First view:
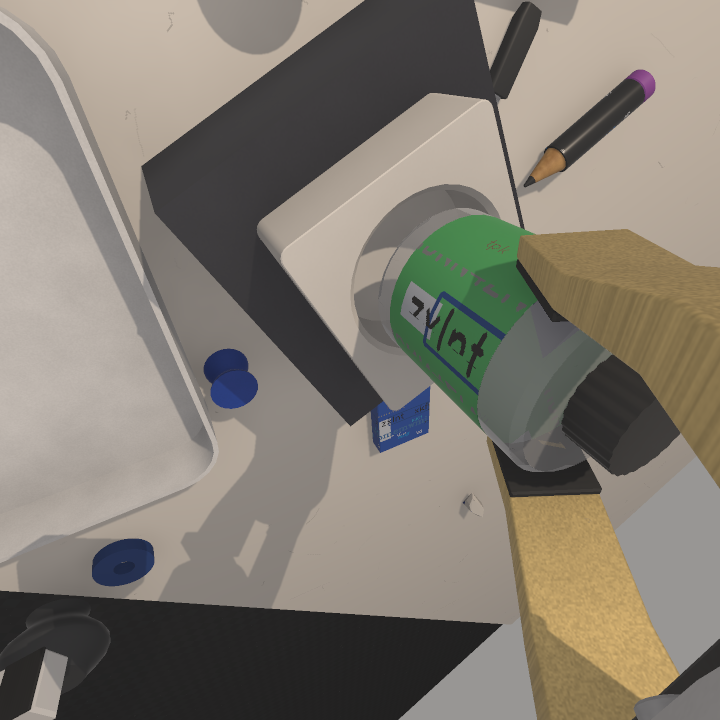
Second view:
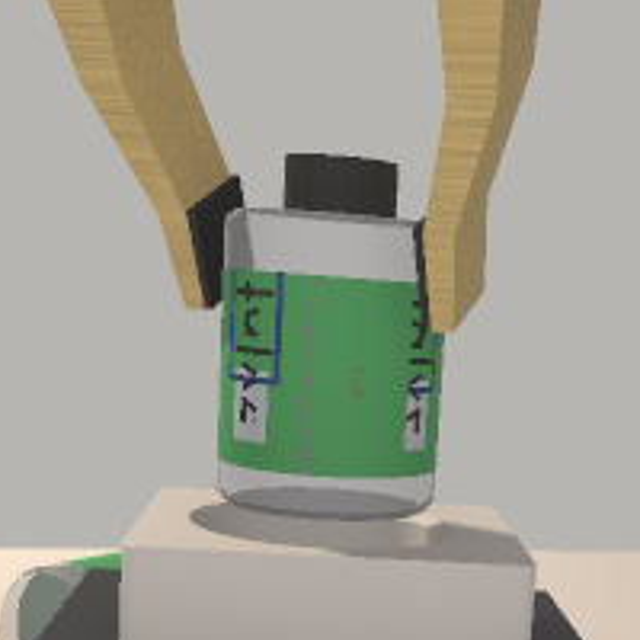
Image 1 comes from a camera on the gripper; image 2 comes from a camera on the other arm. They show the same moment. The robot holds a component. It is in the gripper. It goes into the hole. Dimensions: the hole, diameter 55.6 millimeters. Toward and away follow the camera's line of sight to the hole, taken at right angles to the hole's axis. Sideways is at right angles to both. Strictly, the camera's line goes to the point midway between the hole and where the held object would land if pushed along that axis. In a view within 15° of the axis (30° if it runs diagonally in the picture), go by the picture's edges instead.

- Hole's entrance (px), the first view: [432, 278]
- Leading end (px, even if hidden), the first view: [441, 283]
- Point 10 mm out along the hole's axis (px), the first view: [449, 291]
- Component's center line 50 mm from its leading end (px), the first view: [560, 364]
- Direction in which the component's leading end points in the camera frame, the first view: [-0.43, -0.52, 0.74]
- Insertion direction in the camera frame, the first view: [-0.43, -0.53, 0.73]
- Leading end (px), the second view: [325, 502]
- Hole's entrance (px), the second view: [323, 522]
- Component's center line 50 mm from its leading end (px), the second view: [336, 277]
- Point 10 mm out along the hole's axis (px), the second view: [325, 478]
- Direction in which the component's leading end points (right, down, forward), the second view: [-0.08, 0.98, 0.19]
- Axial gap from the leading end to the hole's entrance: 4.3 mm
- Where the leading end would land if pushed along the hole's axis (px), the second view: [324, 521]
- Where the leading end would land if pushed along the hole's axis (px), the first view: [434, 277]
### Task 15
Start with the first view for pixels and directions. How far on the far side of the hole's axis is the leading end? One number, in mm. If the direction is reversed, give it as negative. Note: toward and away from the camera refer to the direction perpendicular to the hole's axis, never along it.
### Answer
0.6
